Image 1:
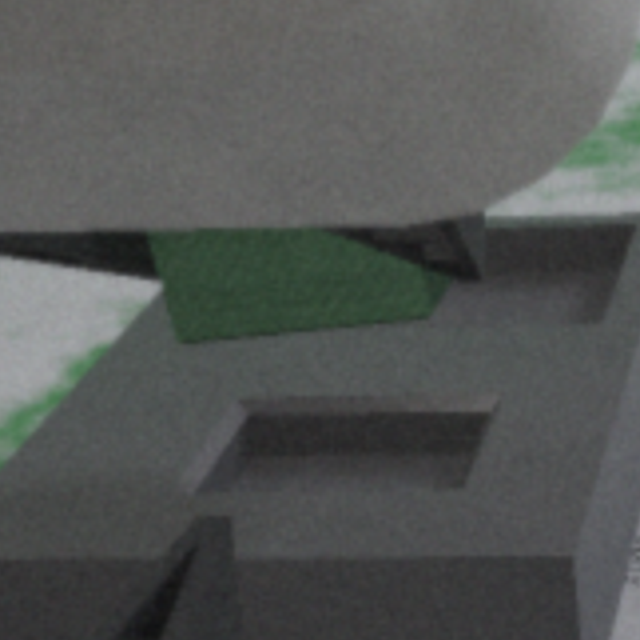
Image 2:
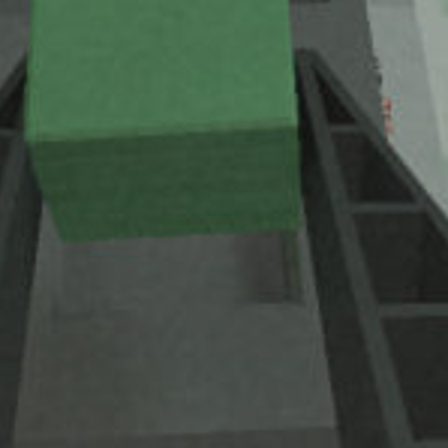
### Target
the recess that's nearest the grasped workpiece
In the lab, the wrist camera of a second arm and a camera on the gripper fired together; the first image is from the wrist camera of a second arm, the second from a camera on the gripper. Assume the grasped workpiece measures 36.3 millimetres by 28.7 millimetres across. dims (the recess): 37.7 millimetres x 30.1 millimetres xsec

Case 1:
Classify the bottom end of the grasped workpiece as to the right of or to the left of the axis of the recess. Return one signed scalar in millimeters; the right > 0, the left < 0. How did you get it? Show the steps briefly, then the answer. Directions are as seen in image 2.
Bottom at [180, 155], recess at [173, 221]
Gap along the axis ≈ 22.0 mm
Pushed straight in, it lands at [180, 220]
Its miss has a component of 7.0 px to the right
Scale that way ≈ 5.85 px/mm
Offset = 7.0 / 5.85 = 1.2 mm
So: 1.2
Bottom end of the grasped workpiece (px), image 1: [332, 296]
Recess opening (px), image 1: [343, 441]
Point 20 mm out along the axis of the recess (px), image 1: [325, 310]
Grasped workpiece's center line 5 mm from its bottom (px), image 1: [324, 262]
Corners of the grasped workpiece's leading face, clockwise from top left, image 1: [245, 275], [471, 250], [428, 319], [185, 344]
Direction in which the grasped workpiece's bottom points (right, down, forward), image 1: [0.17, 0.89, 0.43]
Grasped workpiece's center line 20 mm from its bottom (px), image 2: [166, 87]
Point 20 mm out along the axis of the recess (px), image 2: [172, 162]
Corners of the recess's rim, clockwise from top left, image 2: [63, 149], [275, 140], [291, 297], [62, 307]
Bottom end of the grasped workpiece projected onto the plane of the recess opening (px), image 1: [351, 441]
